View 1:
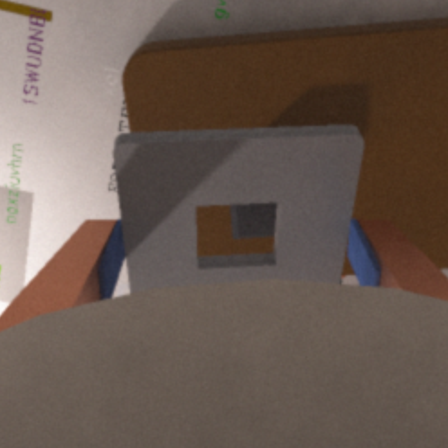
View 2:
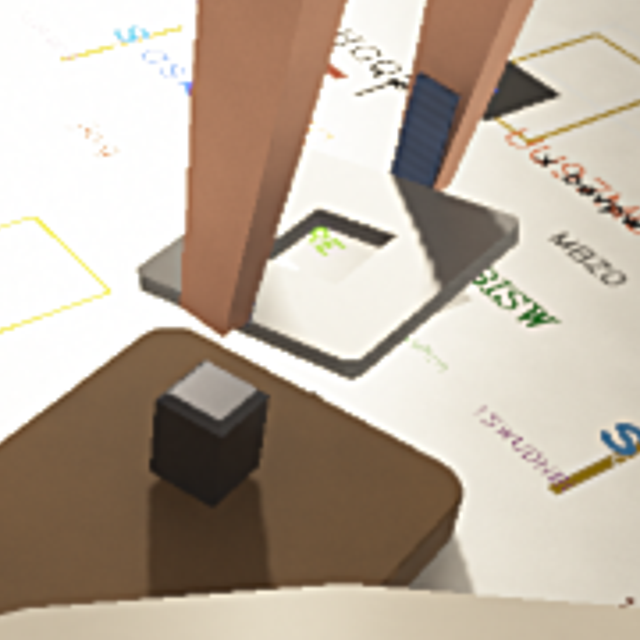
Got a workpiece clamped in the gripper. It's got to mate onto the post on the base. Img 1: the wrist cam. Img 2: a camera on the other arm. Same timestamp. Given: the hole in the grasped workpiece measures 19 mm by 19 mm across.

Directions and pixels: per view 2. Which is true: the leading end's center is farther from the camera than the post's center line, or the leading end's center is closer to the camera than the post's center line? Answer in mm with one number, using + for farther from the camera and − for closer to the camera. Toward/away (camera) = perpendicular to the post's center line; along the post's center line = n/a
-3.5

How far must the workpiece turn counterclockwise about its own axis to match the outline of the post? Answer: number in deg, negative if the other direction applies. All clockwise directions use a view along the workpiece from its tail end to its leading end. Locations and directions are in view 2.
5

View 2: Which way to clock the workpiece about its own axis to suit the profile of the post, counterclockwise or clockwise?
Counterclockwise

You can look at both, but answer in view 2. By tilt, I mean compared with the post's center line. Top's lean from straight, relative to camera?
2° away from the camera.

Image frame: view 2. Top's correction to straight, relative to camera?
2° toward the camera.

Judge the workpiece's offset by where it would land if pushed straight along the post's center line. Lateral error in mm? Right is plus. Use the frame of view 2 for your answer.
18.8 mm

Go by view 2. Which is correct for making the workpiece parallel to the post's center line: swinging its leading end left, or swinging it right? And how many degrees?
11° left

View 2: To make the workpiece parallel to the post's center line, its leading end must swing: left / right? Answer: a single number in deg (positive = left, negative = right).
11
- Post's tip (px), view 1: [258, 216]
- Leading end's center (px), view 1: [235, 224]
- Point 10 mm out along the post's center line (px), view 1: [260, 232]
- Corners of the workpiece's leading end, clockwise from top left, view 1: [112, 132], [360, 123], [331, 296], [134, 307]
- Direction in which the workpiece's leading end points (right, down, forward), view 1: [-0.09, -0.63, 0.77]
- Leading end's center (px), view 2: [328, 264]
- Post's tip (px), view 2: [213, 390]
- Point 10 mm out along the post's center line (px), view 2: [217, 353]
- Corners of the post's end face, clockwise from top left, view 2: [169, 392], [207, 361], [257, 388], [220, 420]
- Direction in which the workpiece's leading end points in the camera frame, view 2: [0.11, 0.75, 0.65]
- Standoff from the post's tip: 37.9 mm
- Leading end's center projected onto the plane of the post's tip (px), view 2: [303, 414]
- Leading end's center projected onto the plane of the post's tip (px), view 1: [233, 163]
